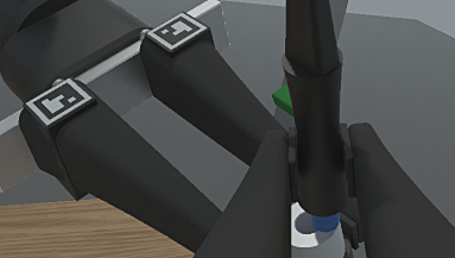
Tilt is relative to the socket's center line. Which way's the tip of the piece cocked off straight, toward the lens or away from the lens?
Away
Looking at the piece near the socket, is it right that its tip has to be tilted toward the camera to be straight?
Yes
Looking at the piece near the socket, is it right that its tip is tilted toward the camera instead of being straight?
No
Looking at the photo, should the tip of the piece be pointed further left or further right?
It should be pointed further right.
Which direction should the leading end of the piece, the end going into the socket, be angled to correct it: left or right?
right
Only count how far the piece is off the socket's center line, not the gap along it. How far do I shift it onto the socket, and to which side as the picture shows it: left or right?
4.0 mm to the left
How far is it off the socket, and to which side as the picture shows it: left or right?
4.0 mm to the right
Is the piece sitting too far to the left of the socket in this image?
No
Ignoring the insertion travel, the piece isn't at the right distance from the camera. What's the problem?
It's too close to the camera.
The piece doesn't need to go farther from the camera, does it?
Yes, it does.
